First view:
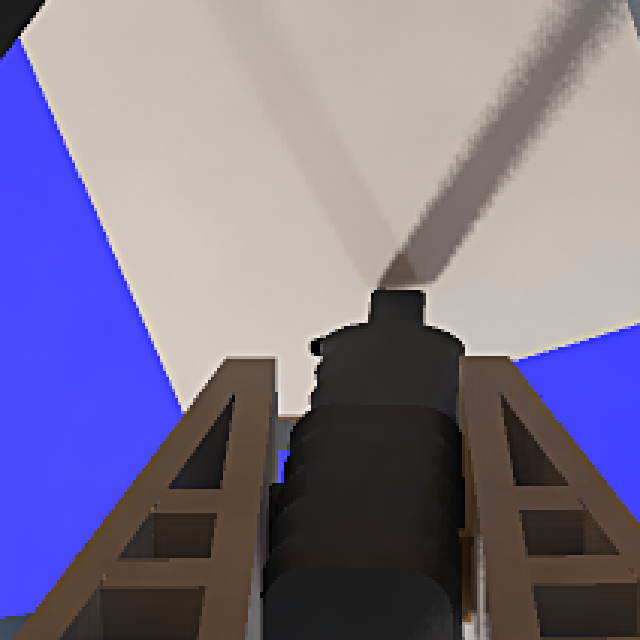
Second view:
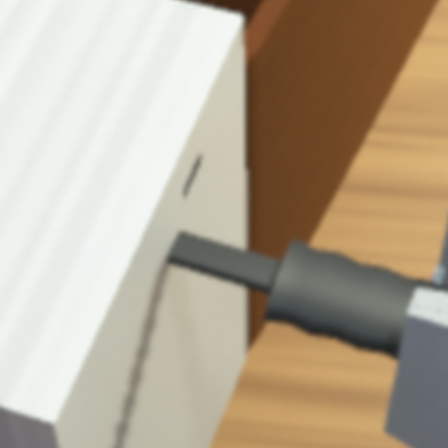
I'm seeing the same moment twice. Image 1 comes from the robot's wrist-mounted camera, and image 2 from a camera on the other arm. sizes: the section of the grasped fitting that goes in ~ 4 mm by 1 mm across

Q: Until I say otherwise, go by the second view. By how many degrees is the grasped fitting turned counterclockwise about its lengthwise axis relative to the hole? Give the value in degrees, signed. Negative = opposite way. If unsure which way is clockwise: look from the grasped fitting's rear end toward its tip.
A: -19
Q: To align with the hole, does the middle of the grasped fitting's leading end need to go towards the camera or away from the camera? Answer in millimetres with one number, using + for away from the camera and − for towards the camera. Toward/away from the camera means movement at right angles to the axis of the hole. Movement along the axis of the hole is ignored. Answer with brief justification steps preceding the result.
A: The second view: tip at (172, 246), hole at (192, 176)
The first view: tip at (398, 295), hole at (338, 341)
Let g be the gap along the axis, d the offset away from the second view's camera, and s the offset downward in the second view
s ≈ 6.0 mm
In the second view it looks 0.0 mm out along the axis: 0.97 g + 0.23 d = 0.0
In the first view it looks 4.4 mm across the axis (right is positive): -0.81 d + 0.58 s = 4.4
Solving: g = 0.3 mm, d = -1.1 mm
So: 1.1
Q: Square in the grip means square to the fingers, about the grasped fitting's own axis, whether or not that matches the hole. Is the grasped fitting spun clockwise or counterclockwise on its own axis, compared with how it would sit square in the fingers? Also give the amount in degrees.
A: 0°
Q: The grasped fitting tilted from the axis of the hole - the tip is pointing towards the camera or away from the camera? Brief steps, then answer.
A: If it were straight, the grasped fitting would be seen about 77° from end-on
It's seen about 83° from end-on
Its rear end leans 83 - 77 = 6° away from the camera, so its tip points towards the camera
So: Towards
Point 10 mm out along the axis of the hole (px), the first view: (336, 413)
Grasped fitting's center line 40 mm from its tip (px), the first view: (363, 596)
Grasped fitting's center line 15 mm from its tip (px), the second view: (346, 299)
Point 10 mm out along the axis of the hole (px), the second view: (306, 207)
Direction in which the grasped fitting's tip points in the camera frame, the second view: [-0.94, -0.29, 0.17]
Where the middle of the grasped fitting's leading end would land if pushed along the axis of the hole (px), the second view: (169, 245)
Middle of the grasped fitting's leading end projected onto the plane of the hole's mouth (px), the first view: (398, 293)
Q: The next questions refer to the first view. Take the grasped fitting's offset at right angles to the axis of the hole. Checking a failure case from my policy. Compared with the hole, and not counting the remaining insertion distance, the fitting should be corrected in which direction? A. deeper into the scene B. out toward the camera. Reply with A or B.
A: A
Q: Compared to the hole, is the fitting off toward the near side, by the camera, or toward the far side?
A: Toward the near side, 4.1 mm.
